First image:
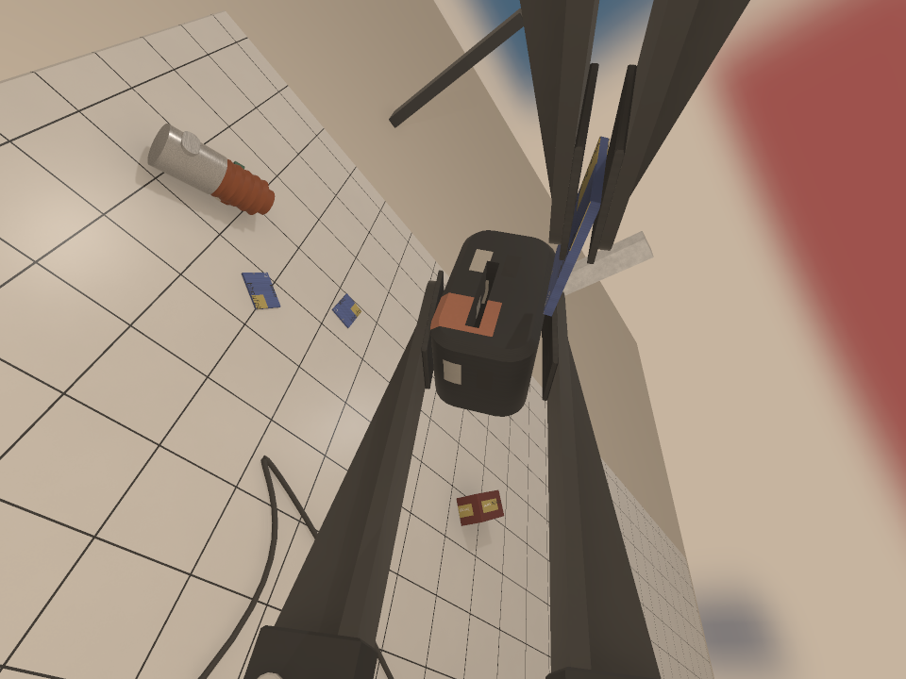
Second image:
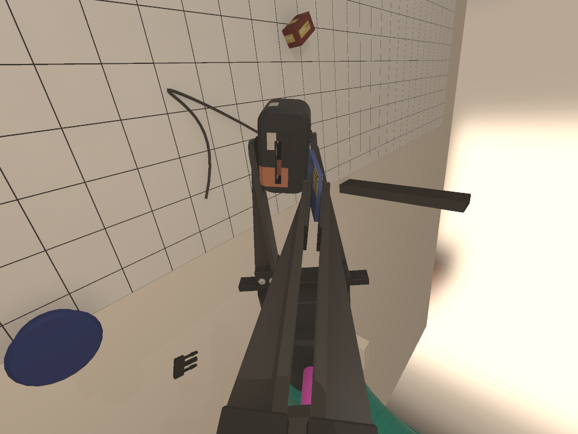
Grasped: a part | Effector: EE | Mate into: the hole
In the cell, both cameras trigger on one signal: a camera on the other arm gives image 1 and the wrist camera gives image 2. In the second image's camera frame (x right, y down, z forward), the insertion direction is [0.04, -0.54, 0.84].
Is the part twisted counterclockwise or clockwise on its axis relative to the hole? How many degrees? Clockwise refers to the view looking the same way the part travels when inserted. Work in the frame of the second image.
0°

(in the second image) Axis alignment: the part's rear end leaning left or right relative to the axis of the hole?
right

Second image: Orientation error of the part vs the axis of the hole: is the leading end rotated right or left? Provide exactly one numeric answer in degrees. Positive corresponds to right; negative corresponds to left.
-7

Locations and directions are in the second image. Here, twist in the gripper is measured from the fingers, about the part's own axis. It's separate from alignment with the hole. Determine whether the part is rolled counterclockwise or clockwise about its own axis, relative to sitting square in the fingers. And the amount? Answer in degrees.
0°

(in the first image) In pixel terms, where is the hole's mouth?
(483, 292)

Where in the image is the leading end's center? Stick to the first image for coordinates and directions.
(553, 281)

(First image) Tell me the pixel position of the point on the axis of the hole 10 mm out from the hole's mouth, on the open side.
(484, 264)

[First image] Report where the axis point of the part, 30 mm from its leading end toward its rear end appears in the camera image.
(597, 176)

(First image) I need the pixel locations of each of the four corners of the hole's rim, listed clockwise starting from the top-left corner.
(487, 260), (499, 263), (479, 328), (464, 325)

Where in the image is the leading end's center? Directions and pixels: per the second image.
(309, 170)

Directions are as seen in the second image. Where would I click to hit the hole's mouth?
(278, 163)

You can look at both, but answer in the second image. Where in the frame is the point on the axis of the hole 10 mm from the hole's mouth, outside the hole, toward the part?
(276, 170)

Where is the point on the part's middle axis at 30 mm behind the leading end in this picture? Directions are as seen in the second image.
(317, 197)

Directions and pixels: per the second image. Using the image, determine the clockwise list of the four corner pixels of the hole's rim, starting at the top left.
(274, 141), (281, 141), (281, 184), (274, 183)

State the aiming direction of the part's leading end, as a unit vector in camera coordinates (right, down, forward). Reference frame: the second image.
[-0.08, -0.55, 0.83]

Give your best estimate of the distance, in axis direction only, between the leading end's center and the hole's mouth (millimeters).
8.7 mm

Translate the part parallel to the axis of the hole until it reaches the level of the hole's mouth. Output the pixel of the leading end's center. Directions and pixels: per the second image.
(309, 164)

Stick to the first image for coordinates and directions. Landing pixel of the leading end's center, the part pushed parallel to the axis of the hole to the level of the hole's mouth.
(548, 304)

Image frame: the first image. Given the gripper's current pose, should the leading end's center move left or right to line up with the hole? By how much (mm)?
left, 17.9 mm

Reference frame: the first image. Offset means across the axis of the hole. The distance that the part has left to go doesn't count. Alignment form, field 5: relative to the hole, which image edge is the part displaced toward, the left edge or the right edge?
Right edge
